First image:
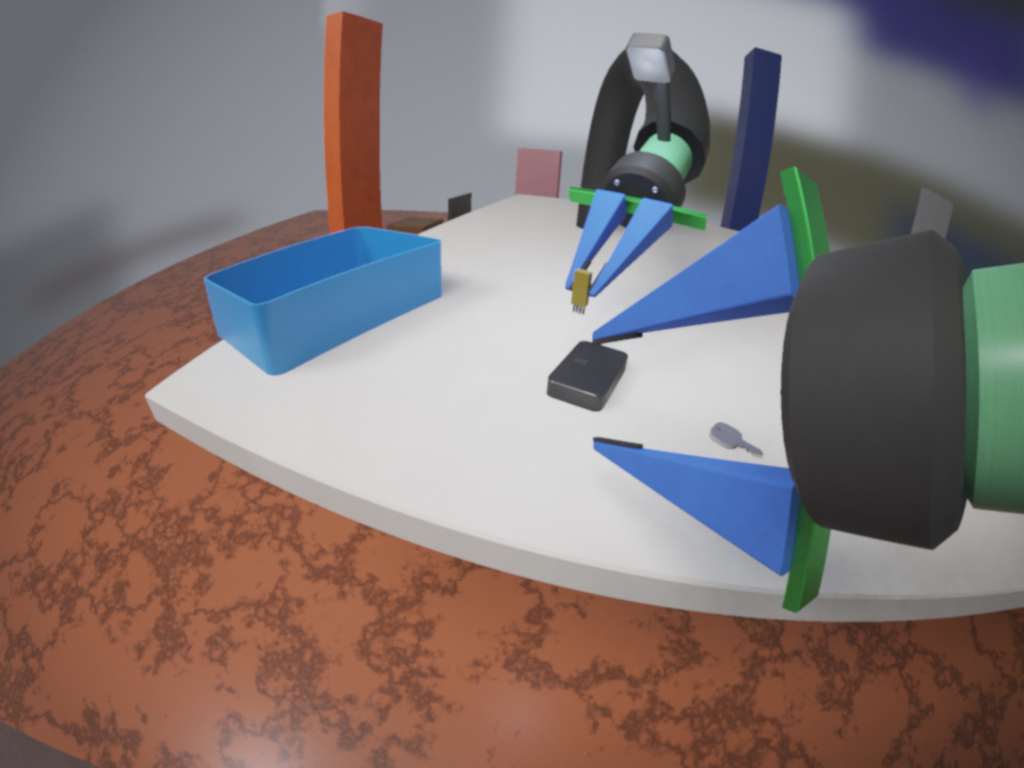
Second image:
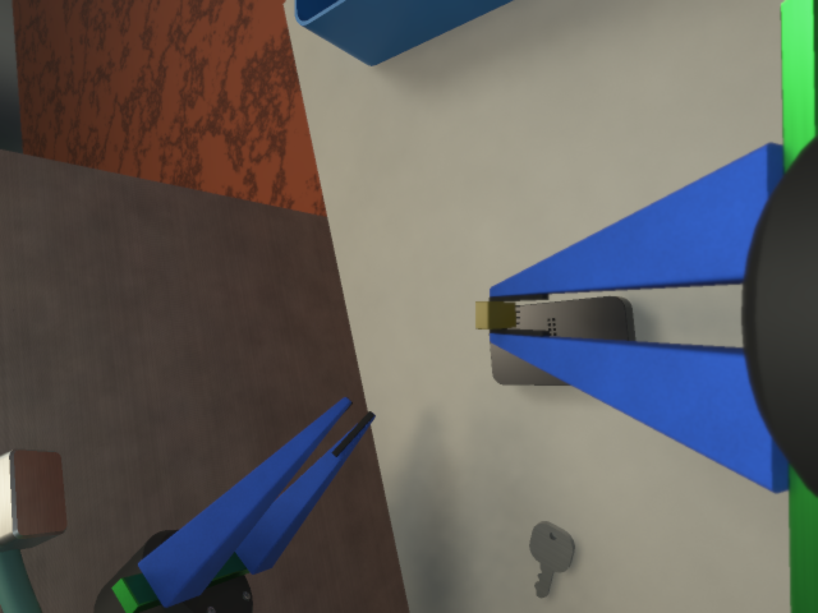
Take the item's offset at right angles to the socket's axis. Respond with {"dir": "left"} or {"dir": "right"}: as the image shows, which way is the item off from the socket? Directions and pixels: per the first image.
{"dir": "left"}
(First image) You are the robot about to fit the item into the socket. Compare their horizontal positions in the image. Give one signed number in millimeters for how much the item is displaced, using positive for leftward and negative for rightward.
+6.7 mm
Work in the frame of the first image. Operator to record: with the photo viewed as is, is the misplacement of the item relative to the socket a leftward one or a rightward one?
Leftward
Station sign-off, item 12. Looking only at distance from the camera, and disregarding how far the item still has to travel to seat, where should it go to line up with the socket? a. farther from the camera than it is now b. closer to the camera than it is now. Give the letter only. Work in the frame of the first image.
b
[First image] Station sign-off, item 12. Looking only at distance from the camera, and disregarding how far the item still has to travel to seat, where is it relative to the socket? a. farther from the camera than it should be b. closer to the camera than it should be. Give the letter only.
a
